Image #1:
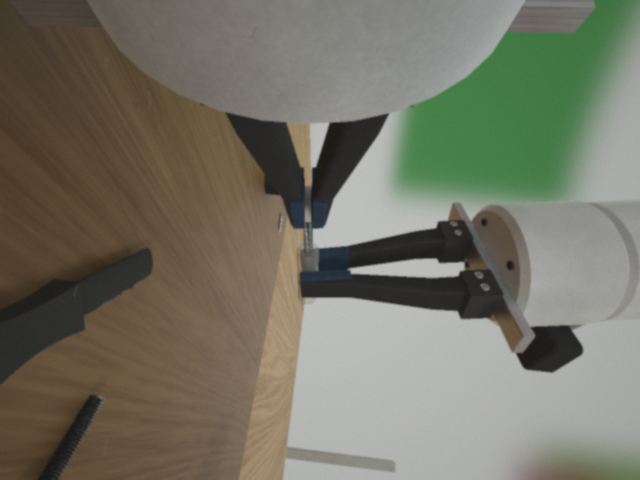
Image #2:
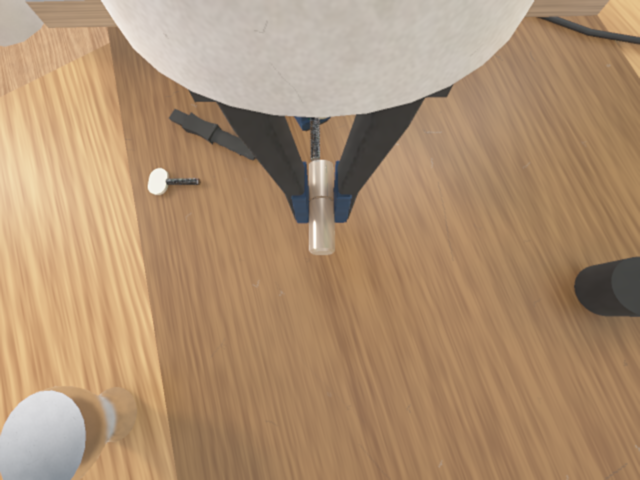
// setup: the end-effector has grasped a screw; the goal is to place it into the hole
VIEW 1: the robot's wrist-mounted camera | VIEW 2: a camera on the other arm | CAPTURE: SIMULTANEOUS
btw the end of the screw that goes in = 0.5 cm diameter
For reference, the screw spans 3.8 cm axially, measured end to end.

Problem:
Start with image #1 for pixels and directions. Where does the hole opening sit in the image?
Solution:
(307, 249)

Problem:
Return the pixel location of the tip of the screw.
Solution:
(308, 249)

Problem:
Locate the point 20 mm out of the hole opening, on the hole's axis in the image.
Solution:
(308, 221)

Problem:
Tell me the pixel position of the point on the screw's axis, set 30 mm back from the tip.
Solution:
(308, 205)

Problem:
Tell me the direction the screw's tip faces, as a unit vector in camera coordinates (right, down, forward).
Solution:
[-0.02, 0.73, 0.68]

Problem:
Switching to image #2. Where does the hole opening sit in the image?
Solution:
(321, 165)

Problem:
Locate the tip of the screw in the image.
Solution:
(315, 160)

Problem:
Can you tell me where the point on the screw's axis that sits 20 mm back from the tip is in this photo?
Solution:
(314, 124)

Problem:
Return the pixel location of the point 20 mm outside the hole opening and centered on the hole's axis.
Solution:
(320, 129)

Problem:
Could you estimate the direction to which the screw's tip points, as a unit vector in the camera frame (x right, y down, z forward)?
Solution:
[0.01, 0.96, -0.26]

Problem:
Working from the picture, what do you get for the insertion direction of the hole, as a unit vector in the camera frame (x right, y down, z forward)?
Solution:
[0.01, 0.97, -0.25]

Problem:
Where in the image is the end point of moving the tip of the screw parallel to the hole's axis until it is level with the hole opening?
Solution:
(315, 165)

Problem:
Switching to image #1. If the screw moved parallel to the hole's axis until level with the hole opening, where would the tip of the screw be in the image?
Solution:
(308, 252)

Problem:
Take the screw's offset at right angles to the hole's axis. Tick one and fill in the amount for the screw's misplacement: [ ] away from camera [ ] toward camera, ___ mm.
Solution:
Toward camera, 2.8 mm

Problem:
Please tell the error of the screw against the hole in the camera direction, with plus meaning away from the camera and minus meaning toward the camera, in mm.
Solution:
-2.8 mm

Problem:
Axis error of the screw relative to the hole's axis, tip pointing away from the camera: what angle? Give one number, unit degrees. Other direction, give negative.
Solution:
0

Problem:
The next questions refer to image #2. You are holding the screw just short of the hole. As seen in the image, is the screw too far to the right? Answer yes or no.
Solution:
No

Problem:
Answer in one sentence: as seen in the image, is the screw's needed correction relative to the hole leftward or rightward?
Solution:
Its needed correction is rightward.
